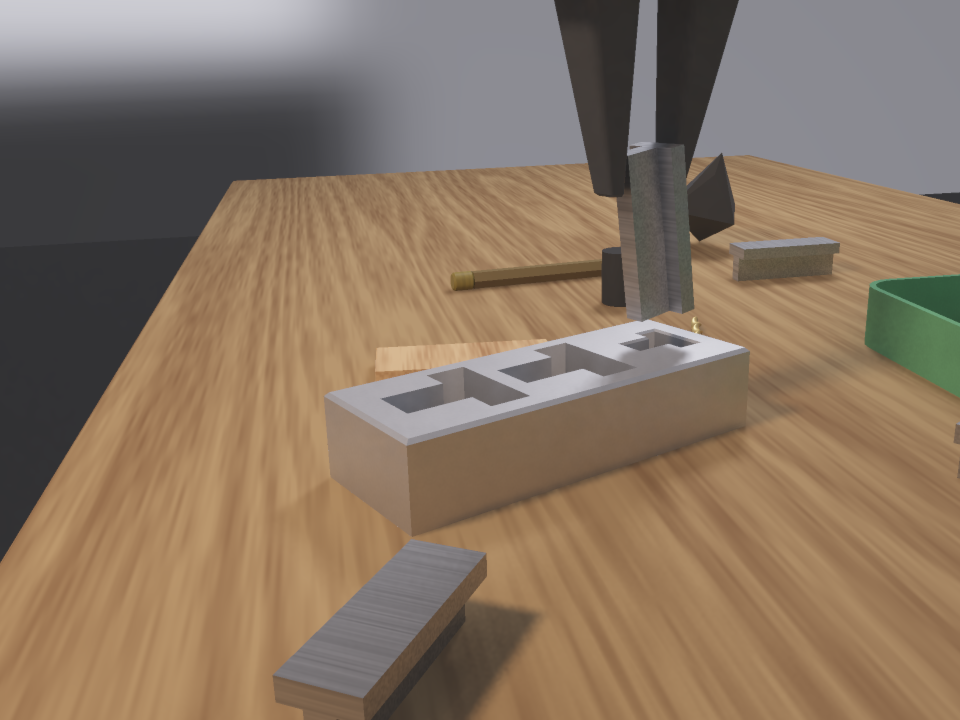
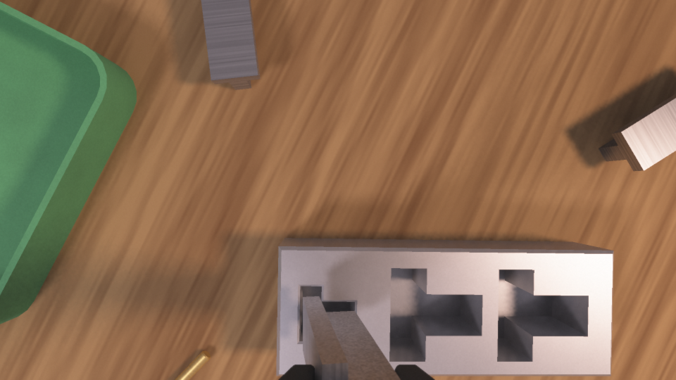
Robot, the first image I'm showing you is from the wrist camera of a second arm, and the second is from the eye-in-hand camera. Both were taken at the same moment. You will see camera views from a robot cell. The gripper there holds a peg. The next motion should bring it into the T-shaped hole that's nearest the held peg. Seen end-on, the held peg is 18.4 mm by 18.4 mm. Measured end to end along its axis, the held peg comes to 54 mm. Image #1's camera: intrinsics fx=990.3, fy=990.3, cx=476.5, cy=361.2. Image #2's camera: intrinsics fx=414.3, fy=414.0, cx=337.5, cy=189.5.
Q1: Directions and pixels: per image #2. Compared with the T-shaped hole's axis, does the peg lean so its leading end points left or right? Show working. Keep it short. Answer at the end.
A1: Leading end at (329, 321)
30 mm back along its center line: (344, 357)
If it were straight, that would be at (330, 356)
The difference has a component of 13.1 px right
At about 3.59 px/mm, that's 13.1 / 3.59 = 3.6 mm
Its back end leans asin(3.6 / 30) = 7° that way, so its leading end points left
Answer: left

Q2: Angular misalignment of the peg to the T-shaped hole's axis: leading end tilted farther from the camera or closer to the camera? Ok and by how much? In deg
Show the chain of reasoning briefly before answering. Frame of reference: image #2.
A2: If it were straight, the peg would be seen about 18° from end-on
It's seen about 20° from end-on
Its back end leans 20 - 18 = 2° farther from the camera, so its leading end points closer to the camera
Answer: 2° closer

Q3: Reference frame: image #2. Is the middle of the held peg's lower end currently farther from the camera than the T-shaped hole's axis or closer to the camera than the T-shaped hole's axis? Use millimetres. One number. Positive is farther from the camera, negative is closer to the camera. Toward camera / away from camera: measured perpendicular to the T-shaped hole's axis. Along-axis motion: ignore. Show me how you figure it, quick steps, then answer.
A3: Image #2: leading end at (329, 321), T-shaped hole at (327, 314)
Image #1: leading end at (654, 312), T-shaped hole at (653, 341)
Let g be the gap along the axis, d the offset away from image #2's camera, and s the offset to the right in image #2
s ≈ 0.5 mm
In image #2 it looks 2.5 mm out along the axis: 0.29 g + 0.96 d = 2.5
In image #1 it looks 9.7 mm out along the axis: 0.96 g + 0.19 d - 0.21 s = 9.7
Solving: g = 10.3 mm, d = -0.5 mm
Answer: -0.5

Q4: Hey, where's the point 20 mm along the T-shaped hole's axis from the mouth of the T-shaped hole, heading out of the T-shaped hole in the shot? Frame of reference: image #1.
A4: (655, 283)

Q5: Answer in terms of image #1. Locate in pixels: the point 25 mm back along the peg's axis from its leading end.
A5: (648, 239)

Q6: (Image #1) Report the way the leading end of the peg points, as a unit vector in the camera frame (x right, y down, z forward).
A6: [0.14, 0.92, 0.36]

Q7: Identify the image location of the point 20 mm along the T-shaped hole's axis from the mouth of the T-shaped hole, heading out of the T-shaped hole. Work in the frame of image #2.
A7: (328, 333)

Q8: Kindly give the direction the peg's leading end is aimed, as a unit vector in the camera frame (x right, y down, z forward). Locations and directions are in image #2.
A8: [-0.16, -0.02, 0.99]

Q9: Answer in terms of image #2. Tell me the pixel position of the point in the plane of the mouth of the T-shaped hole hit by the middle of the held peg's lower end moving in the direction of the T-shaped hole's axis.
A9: (328, 313)

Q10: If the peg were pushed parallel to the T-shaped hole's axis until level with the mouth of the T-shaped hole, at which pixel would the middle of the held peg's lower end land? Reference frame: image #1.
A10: (653, 341)

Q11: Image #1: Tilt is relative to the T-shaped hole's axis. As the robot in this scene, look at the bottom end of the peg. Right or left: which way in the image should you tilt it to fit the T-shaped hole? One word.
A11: left

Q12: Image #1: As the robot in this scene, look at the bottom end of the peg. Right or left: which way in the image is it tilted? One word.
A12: right
